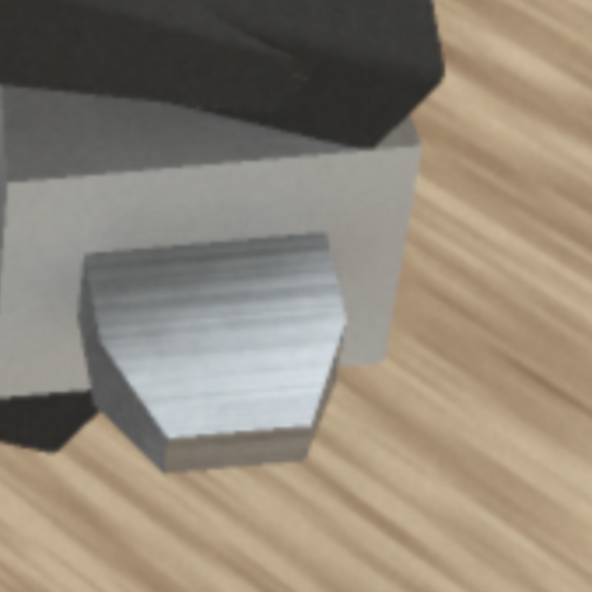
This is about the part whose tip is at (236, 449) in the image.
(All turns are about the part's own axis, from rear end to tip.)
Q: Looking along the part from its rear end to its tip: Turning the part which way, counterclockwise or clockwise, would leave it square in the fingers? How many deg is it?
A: counterclockwise, 27 deg
